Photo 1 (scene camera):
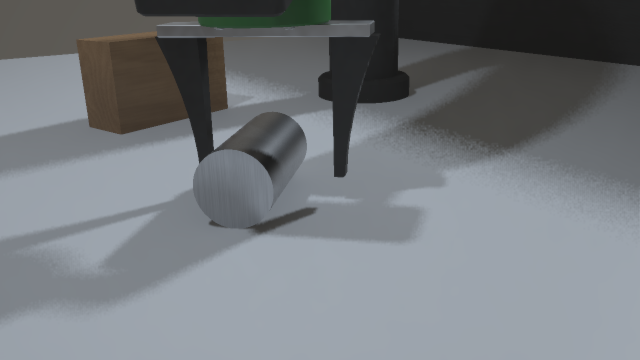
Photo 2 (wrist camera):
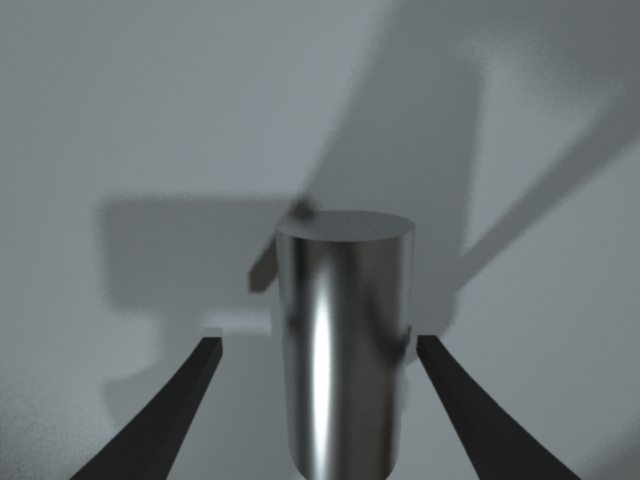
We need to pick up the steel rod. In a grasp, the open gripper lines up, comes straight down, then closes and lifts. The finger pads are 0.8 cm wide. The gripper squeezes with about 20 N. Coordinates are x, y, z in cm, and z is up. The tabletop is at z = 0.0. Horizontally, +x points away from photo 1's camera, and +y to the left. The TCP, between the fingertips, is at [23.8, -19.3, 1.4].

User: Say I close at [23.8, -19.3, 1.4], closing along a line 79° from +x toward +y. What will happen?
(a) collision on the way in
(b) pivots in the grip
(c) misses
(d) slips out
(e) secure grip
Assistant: e
